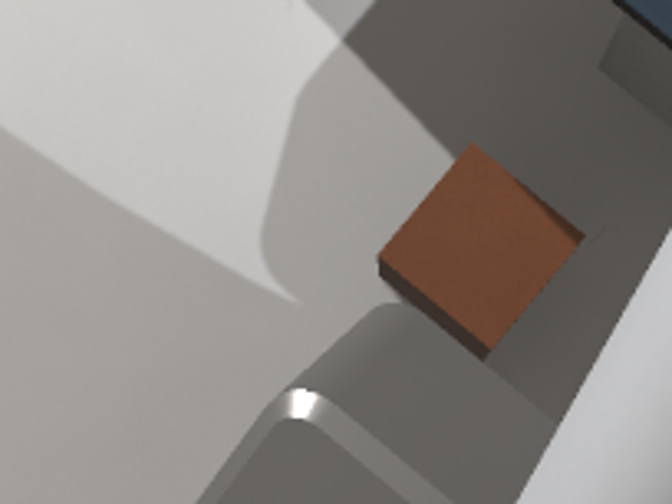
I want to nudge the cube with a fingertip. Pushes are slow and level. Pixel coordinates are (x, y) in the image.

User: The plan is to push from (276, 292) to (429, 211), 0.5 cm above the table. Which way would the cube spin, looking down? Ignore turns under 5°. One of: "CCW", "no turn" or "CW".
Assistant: CW
